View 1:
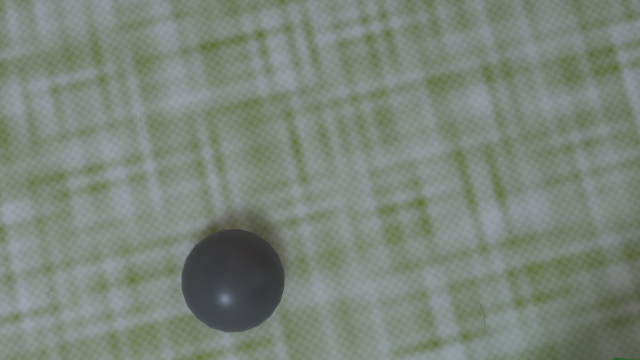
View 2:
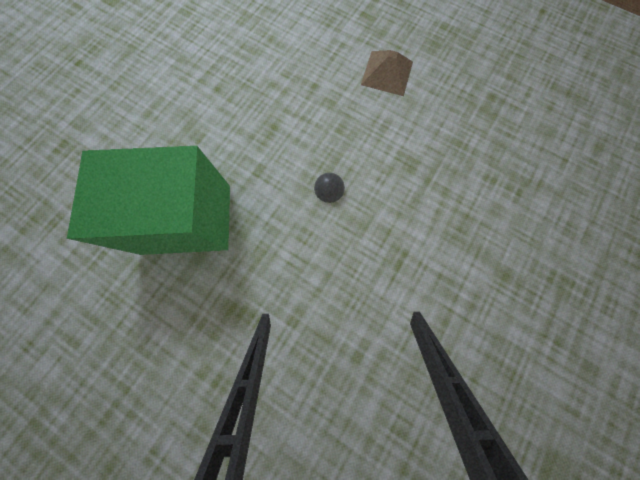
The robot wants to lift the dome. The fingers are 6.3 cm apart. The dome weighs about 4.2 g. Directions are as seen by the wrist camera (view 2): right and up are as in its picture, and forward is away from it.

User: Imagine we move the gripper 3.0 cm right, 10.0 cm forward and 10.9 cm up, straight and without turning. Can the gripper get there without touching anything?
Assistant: Yes
